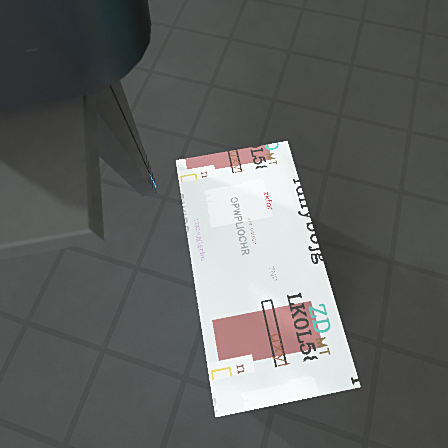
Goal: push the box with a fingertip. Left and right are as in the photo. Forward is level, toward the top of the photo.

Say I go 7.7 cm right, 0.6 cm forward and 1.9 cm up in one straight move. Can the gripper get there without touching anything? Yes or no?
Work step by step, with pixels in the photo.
Path of the gripper's tip: (149, 189) to (298, 158)
Height above the table: 4.4 cm to 6.2 cm
After 1.5 cm, a finger hits the box at (176, 163).
Answer: No
